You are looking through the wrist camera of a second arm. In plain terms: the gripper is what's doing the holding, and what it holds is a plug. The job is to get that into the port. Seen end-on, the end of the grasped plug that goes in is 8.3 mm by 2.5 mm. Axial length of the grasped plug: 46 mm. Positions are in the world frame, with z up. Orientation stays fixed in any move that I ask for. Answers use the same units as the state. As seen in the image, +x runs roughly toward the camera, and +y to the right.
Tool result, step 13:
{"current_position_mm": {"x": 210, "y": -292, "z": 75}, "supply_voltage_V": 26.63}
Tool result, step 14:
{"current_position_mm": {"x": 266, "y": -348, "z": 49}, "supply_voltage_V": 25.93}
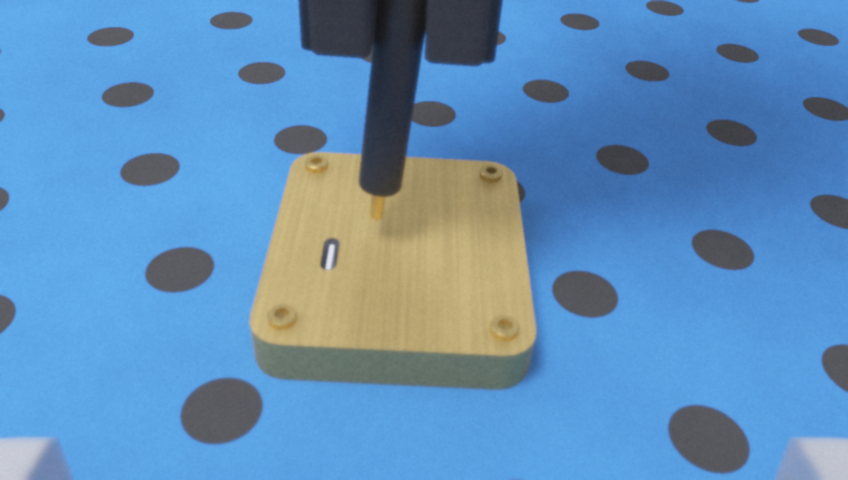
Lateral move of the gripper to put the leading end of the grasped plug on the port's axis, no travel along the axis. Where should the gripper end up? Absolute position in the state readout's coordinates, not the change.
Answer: {"x": 273, "y": -357, "z": 49}

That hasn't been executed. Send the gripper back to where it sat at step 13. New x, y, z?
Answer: {"x": 210, "y": -292, "z": 75}
